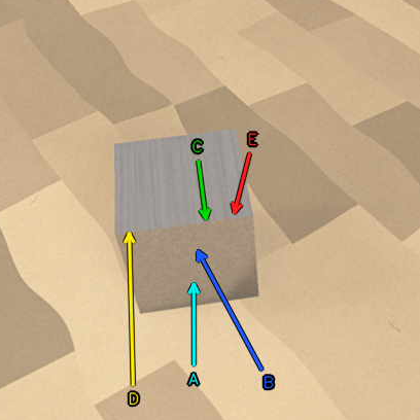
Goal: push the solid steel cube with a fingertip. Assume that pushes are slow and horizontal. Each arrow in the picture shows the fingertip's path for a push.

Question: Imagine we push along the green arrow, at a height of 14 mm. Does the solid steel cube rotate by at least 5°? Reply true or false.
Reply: true
